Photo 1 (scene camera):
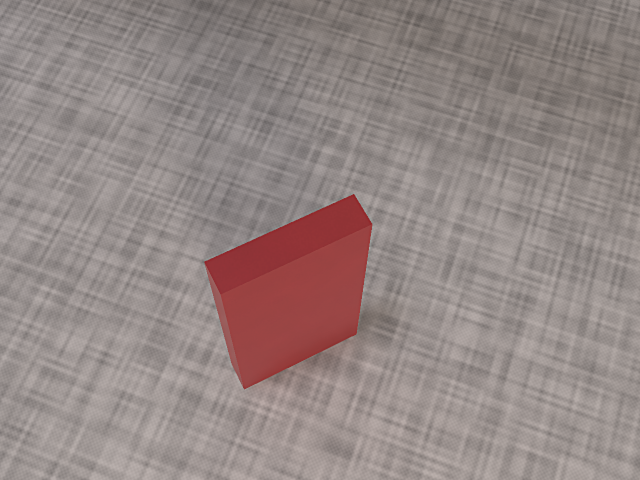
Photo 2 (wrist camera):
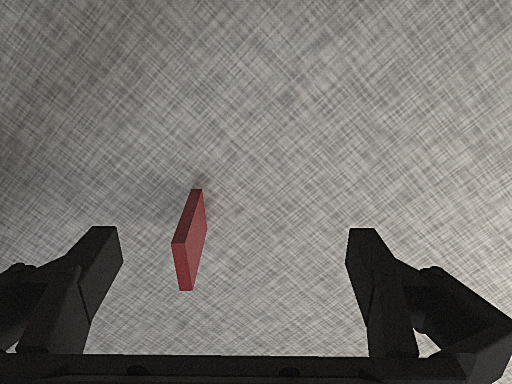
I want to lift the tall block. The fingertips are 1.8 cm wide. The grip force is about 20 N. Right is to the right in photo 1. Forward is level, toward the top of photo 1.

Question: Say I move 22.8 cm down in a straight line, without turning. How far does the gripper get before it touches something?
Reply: All the way
